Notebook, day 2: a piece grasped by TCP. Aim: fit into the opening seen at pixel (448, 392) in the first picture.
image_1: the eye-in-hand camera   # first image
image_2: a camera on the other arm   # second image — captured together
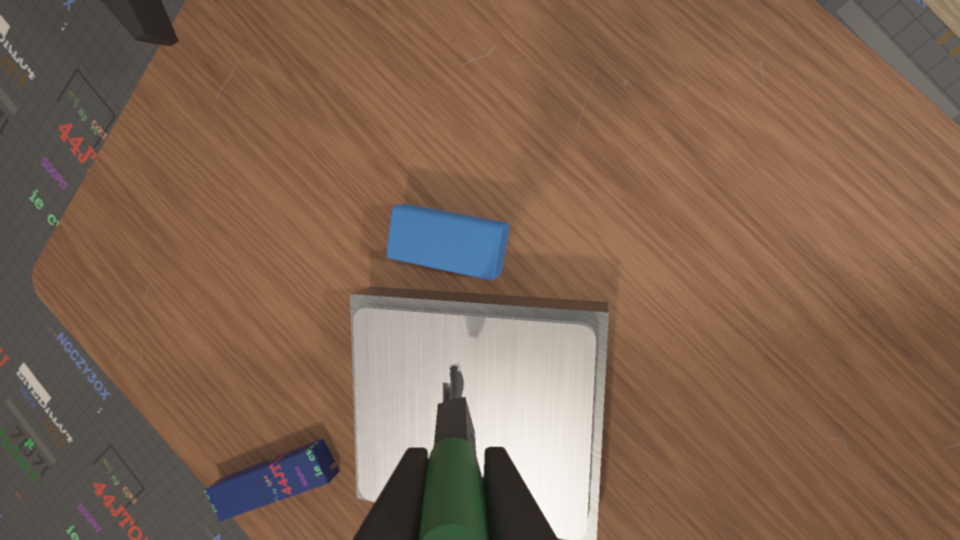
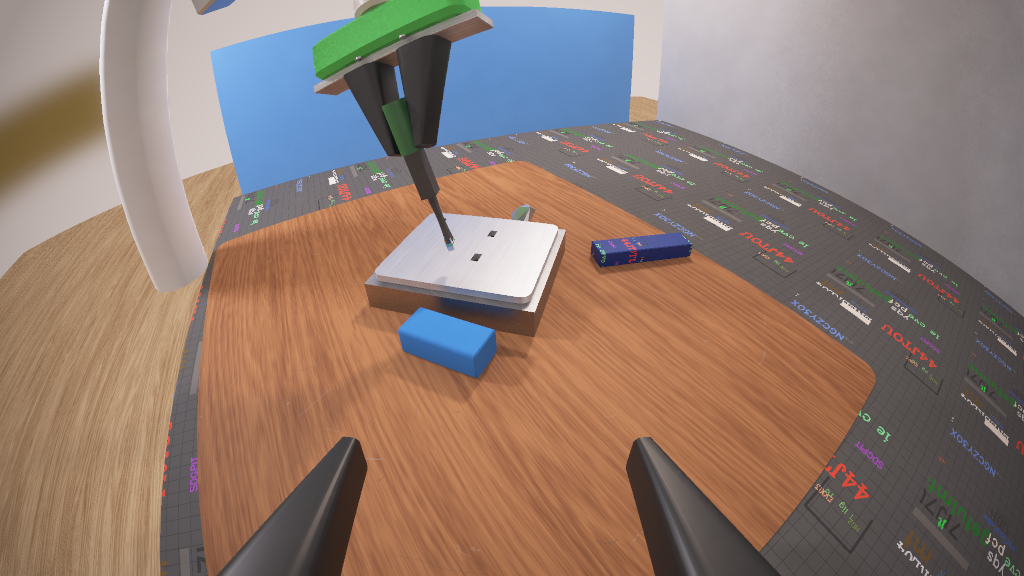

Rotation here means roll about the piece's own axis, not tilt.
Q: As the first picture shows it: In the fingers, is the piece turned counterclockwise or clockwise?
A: counterclockwise
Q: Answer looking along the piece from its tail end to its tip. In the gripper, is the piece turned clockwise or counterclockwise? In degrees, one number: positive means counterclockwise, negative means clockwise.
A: 15
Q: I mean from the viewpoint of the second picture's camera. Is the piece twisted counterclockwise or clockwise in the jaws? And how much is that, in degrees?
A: counterclockwise, 15°
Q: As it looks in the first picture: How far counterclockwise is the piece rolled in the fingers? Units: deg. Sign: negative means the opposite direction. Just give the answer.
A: 15
